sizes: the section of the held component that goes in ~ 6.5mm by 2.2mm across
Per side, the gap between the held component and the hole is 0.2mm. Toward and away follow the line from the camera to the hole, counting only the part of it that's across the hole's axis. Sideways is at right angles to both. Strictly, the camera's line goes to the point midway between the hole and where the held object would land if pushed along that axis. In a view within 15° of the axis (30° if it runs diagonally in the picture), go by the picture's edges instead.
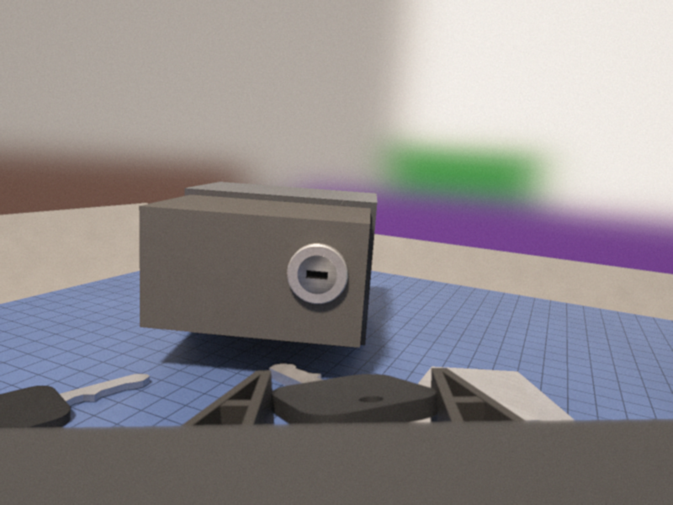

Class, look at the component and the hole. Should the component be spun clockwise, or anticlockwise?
clockwise
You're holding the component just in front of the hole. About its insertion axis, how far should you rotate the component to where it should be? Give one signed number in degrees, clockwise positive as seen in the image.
+4.7°
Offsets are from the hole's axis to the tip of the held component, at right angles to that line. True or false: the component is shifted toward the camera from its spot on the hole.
False
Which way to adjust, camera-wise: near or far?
Near.
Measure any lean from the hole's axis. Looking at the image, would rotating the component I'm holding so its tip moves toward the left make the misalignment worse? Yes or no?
Yes
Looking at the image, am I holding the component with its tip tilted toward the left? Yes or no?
Yes
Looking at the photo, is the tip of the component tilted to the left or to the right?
To the left.
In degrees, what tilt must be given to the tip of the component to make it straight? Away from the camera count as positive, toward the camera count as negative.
-26.3°
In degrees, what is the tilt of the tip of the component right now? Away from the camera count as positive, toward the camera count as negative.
+26.3°
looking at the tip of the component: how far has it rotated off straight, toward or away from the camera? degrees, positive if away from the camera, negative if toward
+26.3°
